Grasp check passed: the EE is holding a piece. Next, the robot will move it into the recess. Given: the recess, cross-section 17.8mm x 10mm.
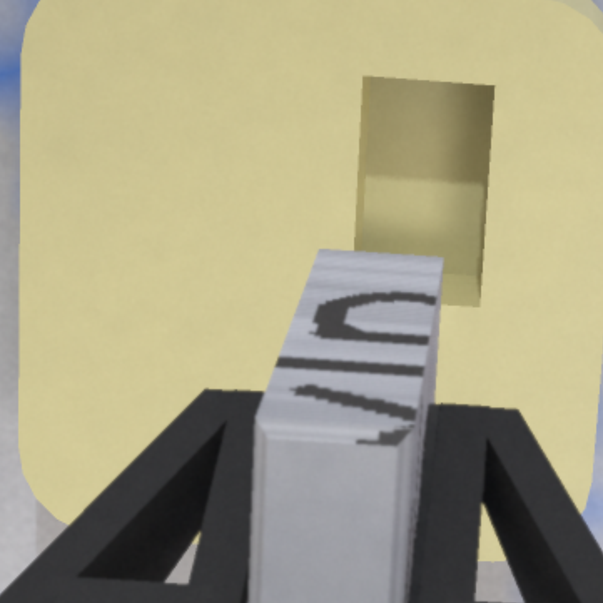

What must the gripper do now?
Move the piece 1.2 mm to the far side. Then slide it straight in.
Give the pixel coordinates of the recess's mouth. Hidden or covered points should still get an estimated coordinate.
[422, 193]
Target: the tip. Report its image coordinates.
[375, 372]
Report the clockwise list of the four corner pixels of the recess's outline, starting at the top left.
[362, 75], [495, 85], [480, 307], [351, 298]
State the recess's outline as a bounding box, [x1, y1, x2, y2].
[351, 75, 495, 307]
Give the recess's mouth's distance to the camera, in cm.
16.3 cm
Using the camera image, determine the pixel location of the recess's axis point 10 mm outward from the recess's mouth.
[413, 229]
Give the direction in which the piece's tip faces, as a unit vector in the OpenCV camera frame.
[-0.04, -0.27, 0.96]
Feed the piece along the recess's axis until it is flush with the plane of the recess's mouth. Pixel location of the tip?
[422, 178]
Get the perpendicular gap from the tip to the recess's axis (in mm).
1.2
